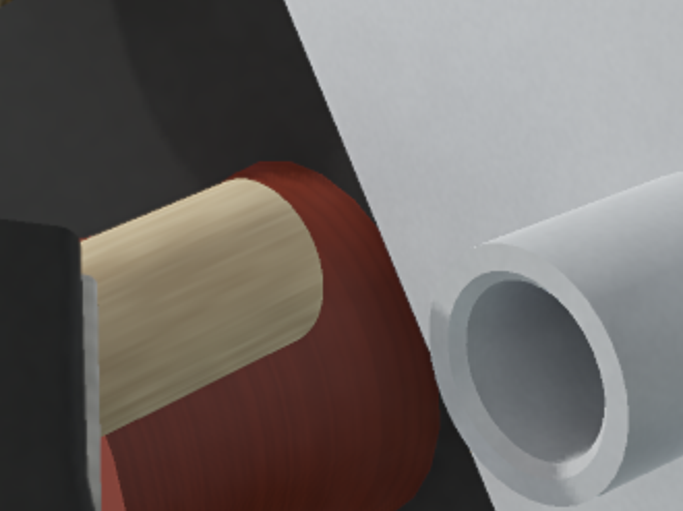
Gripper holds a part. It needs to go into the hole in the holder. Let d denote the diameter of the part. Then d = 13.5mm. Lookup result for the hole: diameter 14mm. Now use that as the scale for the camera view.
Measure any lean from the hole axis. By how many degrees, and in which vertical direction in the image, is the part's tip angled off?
4° up
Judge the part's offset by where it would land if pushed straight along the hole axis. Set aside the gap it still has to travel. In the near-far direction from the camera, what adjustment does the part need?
Move it nearer the camera.
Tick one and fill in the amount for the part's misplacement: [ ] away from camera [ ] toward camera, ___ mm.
Away from camera, 15.7 mm
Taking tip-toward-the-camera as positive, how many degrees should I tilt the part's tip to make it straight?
7 degrees
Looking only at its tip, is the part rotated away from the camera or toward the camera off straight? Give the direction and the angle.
Away from the camera, 7°
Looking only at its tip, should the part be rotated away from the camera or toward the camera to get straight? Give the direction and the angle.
Toward the camera, 7°
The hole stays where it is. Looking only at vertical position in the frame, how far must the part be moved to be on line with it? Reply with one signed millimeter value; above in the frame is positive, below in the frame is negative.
-15.0 mm
